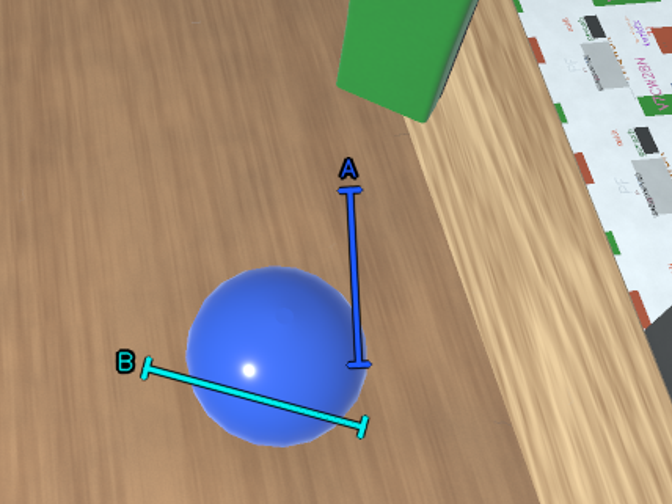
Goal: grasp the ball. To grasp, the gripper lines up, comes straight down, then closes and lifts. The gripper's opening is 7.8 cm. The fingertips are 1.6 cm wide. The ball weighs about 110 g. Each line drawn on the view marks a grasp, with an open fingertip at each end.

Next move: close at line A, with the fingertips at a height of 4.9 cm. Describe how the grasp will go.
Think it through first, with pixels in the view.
Open fingertips: (358, 364) and (349, 190)
Way in: a finger hits the ball at (343, 353).
Answer: A finger hits the ball on the way in.
